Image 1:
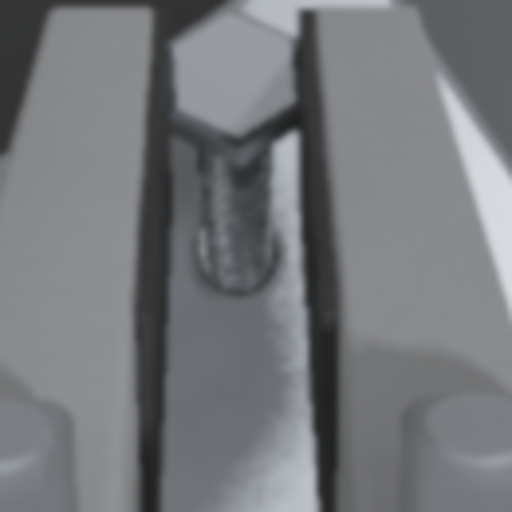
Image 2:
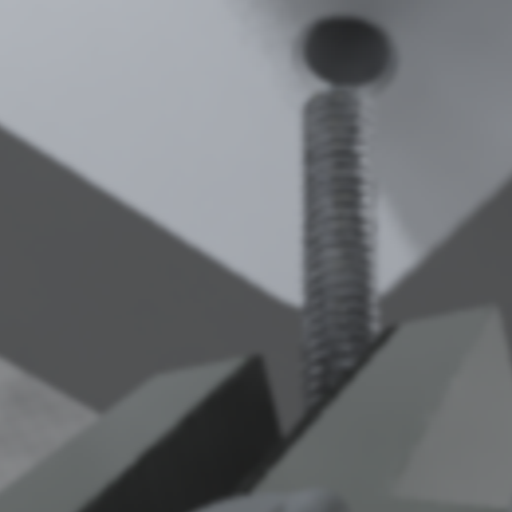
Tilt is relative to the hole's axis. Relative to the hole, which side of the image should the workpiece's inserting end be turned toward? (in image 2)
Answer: Right

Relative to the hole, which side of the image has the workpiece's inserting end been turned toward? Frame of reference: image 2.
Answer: Left

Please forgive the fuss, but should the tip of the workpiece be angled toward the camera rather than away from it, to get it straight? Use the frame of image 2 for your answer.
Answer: No
